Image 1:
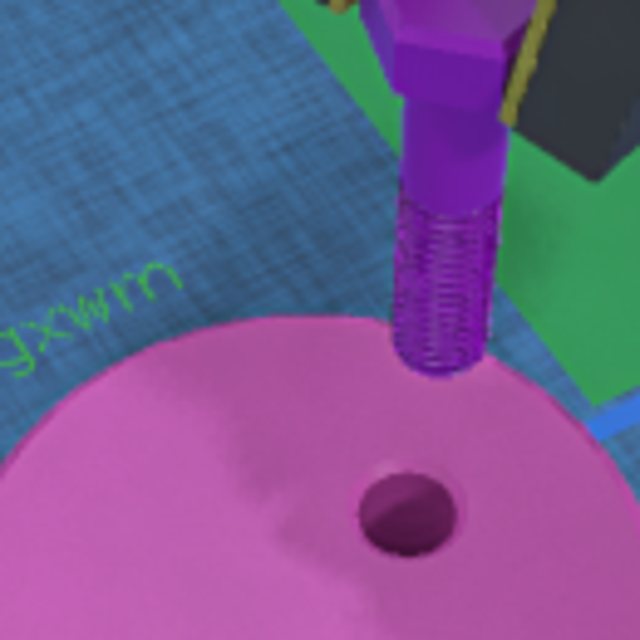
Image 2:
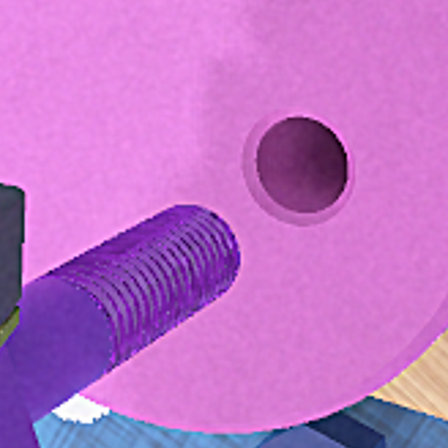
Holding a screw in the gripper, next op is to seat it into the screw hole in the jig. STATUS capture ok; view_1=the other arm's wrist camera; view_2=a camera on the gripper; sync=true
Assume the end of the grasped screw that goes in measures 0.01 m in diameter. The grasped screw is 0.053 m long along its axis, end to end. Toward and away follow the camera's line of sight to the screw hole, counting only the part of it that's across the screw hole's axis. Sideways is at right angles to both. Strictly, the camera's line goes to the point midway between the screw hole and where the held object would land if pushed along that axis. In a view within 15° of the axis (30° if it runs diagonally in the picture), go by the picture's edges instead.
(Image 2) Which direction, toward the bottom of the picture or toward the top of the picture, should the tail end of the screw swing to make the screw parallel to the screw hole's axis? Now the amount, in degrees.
1.2 degrees up
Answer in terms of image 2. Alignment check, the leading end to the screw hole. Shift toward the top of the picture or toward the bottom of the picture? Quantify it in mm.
3 mm up
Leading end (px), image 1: (439, 340)
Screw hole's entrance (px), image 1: (407, 508)
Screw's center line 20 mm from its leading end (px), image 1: (448, 220)
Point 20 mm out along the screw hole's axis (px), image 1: (409, 410)
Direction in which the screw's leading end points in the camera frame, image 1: [-0.07, 0.44, 0.90]
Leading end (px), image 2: (195, 251)
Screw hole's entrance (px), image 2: (298, 167)
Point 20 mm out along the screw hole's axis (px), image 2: (232, 200)
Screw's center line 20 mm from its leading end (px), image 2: (98, 310)
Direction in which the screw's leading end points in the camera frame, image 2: [0.22, -0.34, 0.91]
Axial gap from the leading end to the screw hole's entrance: 33 mm
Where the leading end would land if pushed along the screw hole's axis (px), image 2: (308, 189)
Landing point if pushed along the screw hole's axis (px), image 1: (432, 508)
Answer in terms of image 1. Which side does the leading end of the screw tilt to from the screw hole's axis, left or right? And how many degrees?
1.3 degrees left
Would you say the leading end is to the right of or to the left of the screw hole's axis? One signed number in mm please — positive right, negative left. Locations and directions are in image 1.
3
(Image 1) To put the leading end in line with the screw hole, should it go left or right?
Left
